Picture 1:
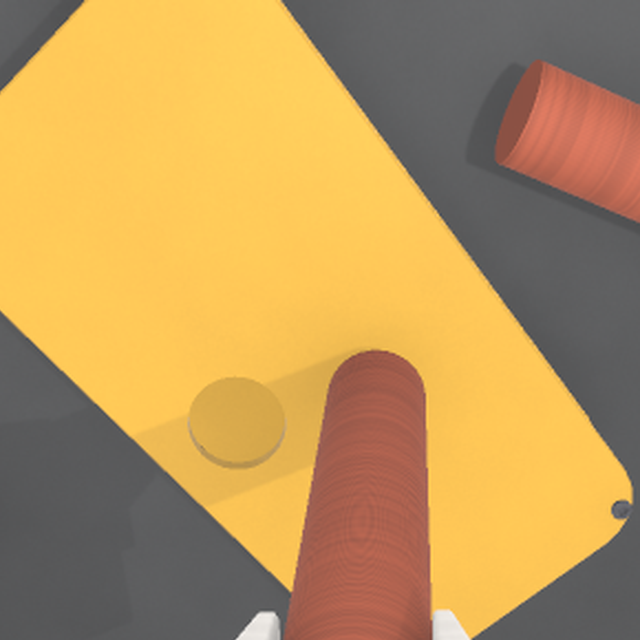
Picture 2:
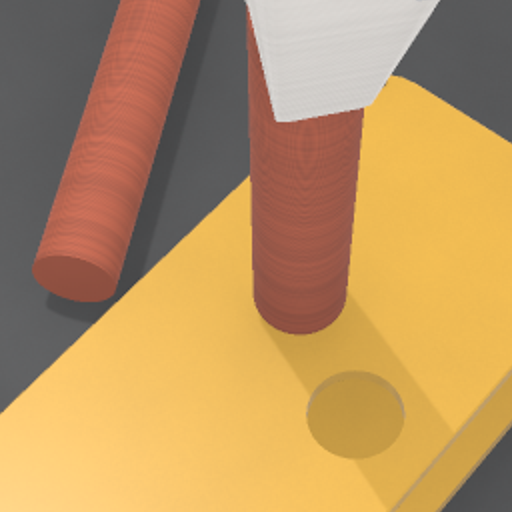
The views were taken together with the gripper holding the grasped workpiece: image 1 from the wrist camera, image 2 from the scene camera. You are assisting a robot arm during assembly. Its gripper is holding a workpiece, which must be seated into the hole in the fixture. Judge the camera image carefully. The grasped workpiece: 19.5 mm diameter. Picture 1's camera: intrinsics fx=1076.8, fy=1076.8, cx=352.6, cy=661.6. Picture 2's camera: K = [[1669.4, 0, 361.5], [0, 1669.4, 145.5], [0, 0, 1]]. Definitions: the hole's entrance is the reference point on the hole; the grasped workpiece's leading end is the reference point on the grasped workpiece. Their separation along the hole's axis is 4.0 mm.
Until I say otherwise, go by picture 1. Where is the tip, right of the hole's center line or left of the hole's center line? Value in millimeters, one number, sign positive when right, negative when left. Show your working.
Tip at [376, 398], hole at [237, 424]
Gap along the axis ≈ 4.0 mm
Pushed straight in, it lands at [374, 391]
Its miss has a component of 140.4 px right
Scale that way ≈ 4.95 px/mm
Offset = 140.4 / 4.95 = 28.4 mm
Final answer: 28.4
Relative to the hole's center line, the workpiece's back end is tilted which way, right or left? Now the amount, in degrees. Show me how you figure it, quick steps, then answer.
Tip at [376, 398]
50 mm back along its center line: [368, 512]
If it were straight, that would be at [407, 510]
The difference has a component of 39.3 px left
At about 6.25 px/mm, that's 39.3 / 6.25 = 6.3 mm
Its back end leans asin(6.3 / 50) = 7° that way, so its tip points right
Final answer: left, 7 deg
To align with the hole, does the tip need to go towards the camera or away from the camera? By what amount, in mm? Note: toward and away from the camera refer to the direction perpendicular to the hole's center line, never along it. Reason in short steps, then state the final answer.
Picture 1: tip at [376, 398], hole at [237, 424]
Picture 2: tip at [299, 291], hole at [355, 414]
Let g be the gap along the axis, d the offset away from picture 1's camera, and s the offset to the right in picture 1
s ≈ 28.4 mm
In picture 1 it looks -6.2 mm out along the axis: 0.37 g + 0.92 d - 0.16 s = -6.2
In picture 2 it looks -12.3 mm across the axis (right is positive): 0.95 d - 0.32 s = -12.3
Solving: g = 3.9 mm, d = -3.4 mm
Final answer: away, 3.4 mm
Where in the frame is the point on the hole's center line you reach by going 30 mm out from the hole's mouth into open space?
[235, 487]
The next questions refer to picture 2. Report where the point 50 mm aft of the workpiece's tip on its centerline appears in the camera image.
[304, 177]
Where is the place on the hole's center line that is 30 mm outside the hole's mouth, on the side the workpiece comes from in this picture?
[357, 338]
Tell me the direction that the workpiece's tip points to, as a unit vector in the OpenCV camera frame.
[-0.05, 0.49, 0.87]
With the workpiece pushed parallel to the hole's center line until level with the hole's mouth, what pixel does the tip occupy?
[300, 301]
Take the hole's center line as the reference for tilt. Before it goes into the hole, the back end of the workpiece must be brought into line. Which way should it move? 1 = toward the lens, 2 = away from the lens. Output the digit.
2
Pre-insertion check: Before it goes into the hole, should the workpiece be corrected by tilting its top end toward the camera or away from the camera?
Its top end should be tilted 7° away from the camera.
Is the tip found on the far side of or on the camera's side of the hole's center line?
far side
